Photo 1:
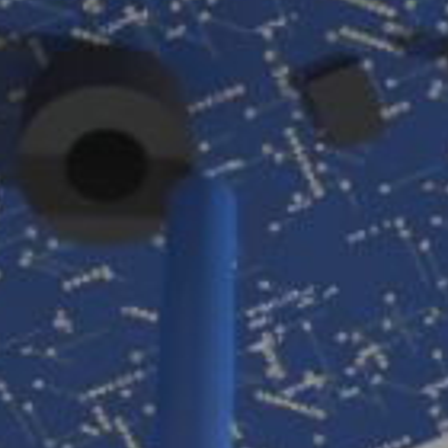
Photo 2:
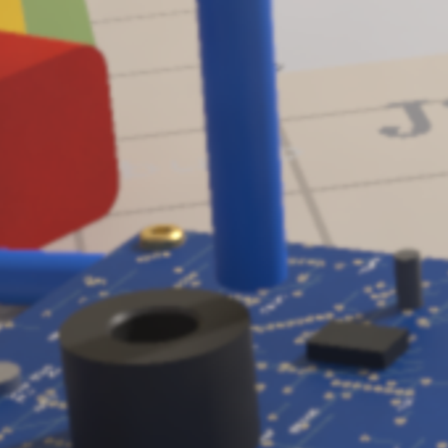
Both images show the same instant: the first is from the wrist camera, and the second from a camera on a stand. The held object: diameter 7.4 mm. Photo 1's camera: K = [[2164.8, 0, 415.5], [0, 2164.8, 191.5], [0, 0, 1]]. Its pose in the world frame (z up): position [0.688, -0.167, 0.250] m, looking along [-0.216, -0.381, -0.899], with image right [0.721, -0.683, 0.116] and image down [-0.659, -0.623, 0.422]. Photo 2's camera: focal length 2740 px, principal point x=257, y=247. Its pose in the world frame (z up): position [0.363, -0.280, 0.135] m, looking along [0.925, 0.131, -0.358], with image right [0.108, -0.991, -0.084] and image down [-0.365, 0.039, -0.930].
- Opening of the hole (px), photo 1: x=105, y=168
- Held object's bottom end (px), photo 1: x=201, y=202
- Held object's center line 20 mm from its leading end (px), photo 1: x=197, y=304
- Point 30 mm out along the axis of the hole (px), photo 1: x=102, y=294
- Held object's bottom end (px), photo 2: x=251, y=275
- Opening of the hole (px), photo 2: x=154, y=324
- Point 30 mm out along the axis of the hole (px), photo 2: x=124, y=39
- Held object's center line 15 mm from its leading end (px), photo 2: x=242, y=141
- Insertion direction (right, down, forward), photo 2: [0.08, 0.93, 0.36]
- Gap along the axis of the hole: 3 mm
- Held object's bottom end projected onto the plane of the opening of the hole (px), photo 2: x=253, y=301
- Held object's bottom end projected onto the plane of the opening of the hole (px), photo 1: x=200, y=191

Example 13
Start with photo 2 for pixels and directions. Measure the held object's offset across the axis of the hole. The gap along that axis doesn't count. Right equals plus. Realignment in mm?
-10 mm

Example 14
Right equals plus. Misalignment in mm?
10 mm

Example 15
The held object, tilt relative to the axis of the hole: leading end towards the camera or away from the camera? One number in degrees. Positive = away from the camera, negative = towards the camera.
+6.5

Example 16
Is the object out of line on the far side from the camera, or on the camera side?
On the far side from the camera, 3 mm.

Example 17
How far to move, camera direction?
3 mm toward the camera.

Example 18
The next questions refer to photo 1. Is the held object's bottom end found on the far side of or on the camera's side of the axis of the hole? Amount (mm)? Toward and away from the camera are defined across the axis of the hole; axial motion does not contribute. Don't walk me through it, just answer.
3 mm to the far side
